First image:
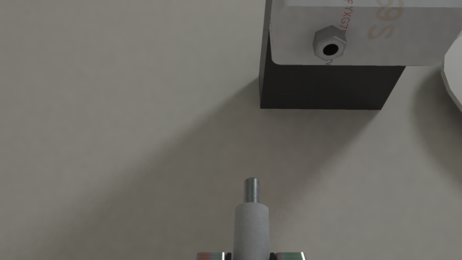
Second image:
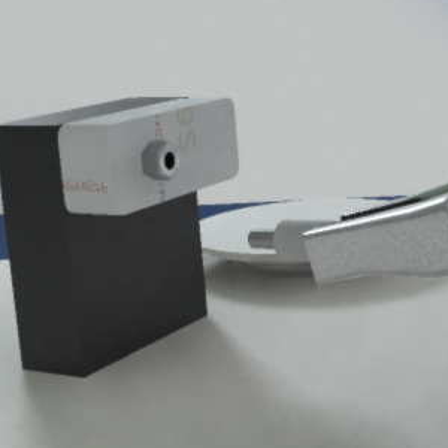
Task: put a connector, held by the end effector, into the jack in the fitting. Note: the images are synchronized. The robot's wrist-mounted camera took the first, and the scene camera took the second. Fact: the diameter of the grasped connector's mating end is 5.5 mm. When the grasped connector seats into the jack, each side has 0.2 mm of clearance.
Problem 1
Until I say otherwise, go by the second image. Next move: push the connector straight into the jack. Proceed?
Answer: Not yet. Swing the connector's back end 2 deg away from the camera, pivoting on its tip. Shift the connector 22.4 mm up in the image and 26.8 mm away from the camera. Then push it straight in.
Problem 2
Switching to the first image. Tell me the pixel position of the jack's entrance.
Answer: (330, 49)
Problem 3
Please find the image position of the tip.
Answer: (252, 180)
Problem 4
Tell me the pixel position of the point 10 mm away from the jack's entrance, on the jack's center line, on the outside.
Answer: (334, 67)
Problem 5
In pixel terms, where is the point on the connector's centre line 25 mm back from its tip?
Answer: (251, 253)
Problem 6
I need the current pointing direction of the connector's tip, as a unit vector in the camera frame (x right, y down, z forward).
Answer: [0.05, -0.79, 0.61]
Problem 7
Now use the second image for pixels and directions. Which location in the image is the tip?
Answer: (251, 238)
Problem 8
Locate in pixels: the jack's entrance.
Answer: (169, 160)
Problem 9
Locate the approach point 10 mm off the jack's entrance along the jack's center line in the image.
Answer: (194, 161)
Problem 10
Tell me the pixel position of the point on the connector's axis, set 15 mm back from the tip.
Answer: (296, 240)
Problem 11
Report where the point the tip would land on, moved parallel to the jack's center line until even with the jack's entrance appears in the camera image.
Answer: (114, 230)
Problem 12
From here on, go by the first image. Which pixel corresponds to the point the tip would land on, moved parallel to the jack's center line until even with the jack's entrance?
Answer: (249, 78)
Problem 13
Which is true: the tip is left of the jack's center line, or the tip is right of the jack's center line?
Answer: Left
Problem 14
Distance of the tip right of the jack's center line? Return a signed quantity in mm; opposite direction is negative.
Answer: -33.9
